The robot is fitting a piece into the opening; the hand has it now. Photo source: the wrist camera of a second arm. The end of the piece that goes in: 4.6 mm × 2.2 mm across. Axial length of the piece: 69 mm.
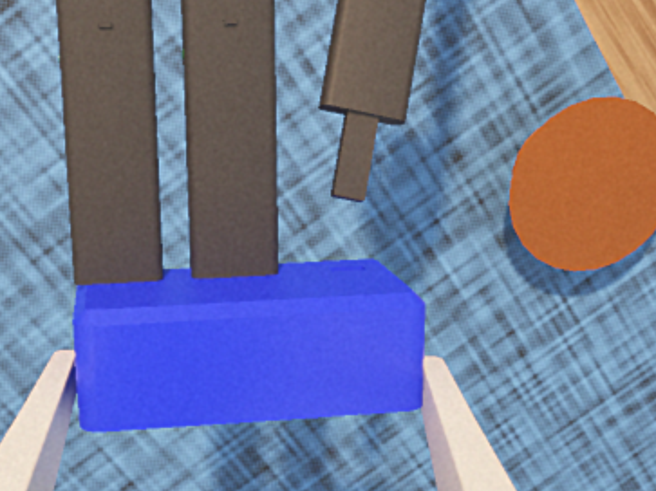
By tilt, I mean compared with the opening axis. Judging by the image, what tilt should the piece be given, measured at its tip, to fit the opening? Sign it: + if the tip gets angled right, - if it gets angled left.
10°
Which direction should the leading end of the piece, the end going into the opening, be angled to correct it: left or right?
right
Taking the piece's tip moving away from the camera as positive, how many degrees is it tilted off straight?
-19°
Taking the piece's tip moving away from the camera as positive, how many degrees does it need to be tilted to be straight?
19°
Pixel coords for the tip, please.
(347, 198)
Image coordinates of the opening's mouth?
(347, 268)
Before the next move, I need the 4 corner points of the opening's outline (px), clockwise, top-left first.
(328, 267), (361, 265), (366, 269), (332, 271)
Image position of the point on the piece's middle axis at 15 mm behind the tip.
(364, 97)
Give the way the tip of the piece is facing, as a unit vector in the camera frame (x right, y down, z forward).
[-0.18, 0.98, -0.06]
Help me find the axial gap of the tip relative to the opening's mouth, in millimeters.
10.3
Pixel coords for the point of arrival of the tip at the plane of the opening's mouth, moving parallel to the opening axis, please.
(347, 268)
